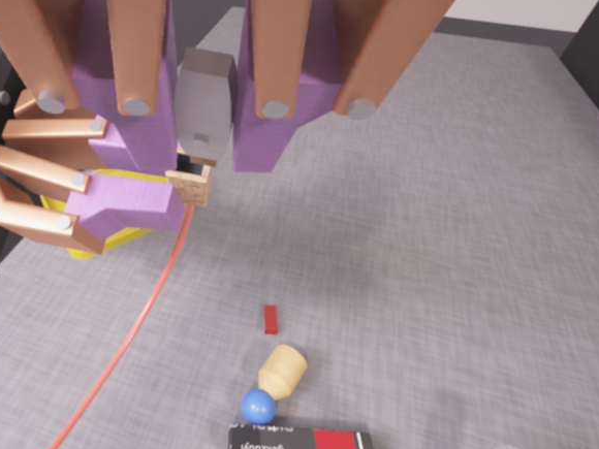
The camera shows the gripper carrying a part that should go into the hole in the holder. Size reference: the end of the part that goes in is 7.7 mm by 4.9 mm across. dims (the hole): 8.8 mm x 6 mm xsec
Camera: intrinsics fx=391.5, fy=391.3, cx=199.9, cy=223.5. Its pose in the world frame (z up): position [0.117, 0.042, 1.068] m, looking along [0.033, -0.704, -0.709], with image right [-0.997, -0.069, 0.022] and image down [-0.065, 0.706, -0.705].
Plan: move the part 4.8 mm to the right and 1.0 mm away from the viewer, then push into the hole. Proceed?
No. That move goes the wrong way. Swing the part's rear end 3° toward the viewer, pivoting on its tip. Move the part 4.8 mm to the left and 1.0 mm away from the viewer. Then push it straight in.

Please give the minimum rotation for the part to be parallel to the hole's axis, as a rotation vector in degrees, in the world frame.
[-3, 0, 0]

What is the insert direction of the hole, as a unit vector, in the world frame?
[0.02, -0.48, -0.88]

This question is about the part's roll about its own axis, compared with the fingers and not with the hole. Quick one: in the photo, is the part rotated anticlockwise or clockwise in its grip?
It's rotated clockwise in its grip.

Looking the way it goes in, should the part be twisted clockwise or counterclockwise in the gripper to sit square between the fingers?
It should be twisted counterclockwise in the gripper.

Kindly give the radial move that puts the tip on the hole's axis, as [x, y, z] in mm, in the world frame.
[4.8, -0.5, 0.4]
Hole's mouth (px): (189, 164)
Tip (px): (204, 158)
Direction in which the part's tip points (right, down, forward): [0.00, 0.32, 0.95]

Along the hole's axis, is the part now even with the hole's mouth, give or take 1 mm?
No
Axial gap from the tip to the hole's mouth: 6.3 mm
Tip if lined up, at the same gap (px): (188, 155)
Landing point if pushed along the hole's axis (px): (204, 166)
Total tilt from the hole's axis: 3°
